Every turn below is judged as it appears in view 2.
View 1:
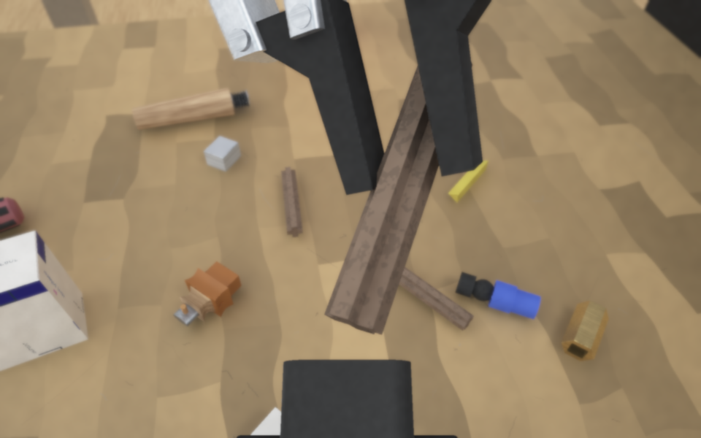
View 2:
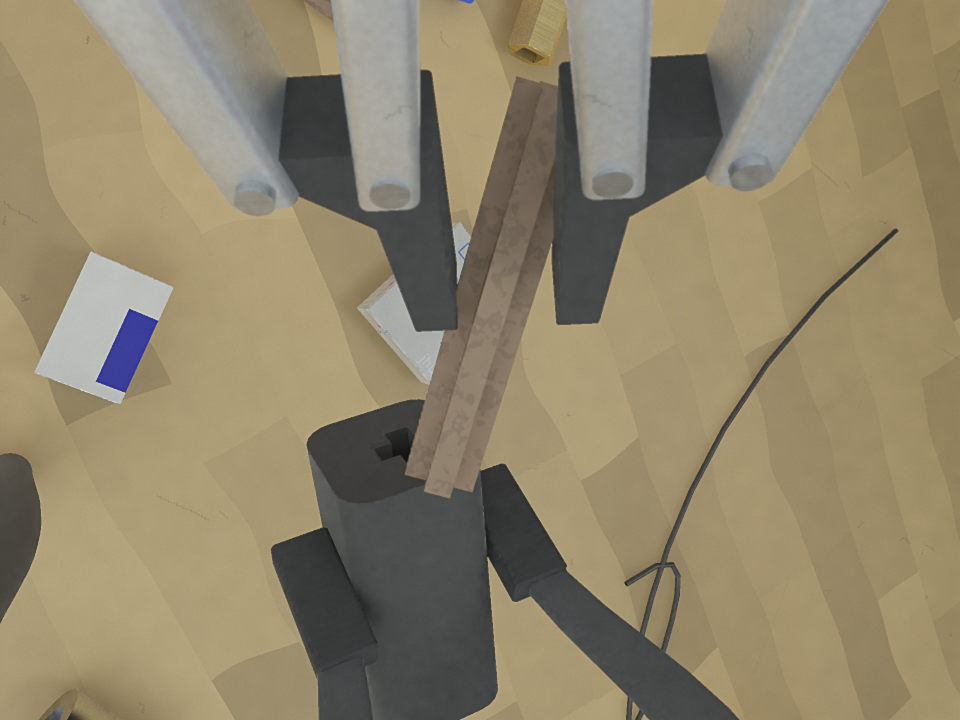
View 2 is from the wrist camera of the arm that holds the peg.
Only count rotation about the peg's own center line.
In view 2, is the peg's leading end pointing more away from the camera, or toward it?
Away
